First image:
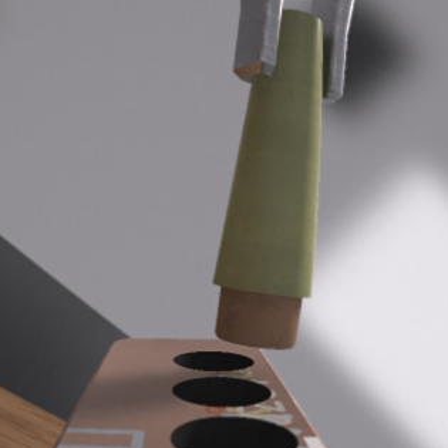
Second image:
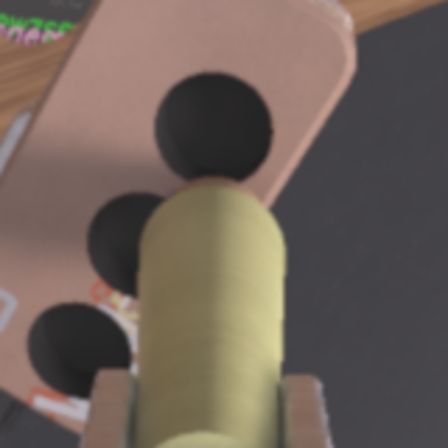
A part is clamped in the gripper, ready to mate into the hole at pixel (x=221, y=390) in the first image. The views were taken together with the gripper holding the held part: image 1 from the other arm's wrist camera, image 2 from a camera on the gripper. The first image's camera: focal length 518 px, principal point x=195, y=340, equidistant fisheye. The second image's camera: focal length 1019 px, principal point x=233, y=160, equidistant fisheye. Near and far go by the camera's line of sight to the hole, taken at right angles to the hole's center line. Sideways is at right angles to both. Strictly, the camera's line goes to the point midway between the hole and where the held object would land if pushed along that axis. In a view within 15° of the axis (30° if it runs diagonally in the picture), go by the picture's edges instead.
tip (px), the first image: x=254, y=340
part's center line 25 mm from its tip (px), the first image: x=269, y=230
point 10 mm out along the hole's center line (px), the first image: x=223, y=343
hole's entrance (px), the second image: x=142, y=247
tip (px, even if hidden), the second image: x=212, y=229
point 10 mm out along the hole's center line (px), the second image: x=131, y=267
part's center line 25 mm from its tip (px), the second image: x=210, y=288
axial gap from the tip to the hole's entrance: 7.9 mm
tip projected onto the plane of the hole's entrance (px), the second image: x=217, y=214
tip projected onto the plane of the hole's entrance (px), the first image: x=253, y=374
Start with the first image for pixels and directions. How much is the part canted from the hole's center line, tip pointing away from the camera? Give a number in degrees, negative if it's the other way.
-3
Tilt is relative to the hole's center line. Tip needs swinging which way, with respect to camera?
Away from the camera.
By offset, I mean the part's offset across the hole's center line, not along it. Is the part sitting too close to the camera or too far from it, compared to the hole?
Too far
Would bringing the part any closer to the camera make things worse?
No
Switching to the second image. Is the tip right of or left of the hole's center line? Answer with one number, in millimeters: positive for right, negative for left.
9.7
